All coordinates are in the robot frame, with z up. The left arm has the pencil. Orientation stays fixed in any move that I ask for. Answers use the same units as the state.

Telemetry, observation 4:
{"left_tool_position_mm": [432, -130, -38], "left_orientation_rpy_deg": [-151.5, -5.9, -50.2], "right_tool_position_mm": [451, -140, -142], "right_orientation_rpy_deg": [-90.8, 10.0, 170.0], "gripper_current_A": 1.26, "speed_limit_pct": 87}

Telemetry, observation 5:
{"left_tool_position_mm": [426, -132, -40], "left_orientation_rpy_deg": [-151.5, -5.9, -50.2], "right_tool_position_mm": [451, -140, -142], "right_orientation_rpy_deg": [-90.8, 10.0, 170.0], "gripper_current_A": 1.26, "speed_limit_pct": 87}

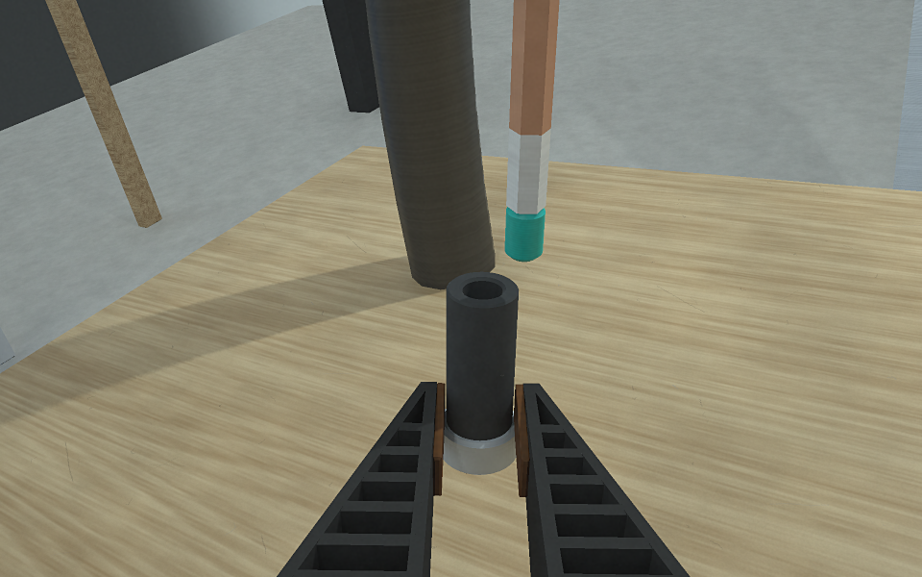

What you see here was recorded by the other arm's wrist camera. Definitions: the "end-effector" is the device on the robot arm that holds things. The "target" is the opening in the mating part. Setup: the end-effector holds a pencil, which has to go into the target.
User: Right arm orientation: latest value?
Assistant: [-90.8, 10.0, 170.0]

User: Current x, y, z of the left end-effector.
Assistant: [426, -132, -40]

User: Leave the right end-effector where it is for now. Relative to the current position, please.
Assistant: [0, 0, 0]
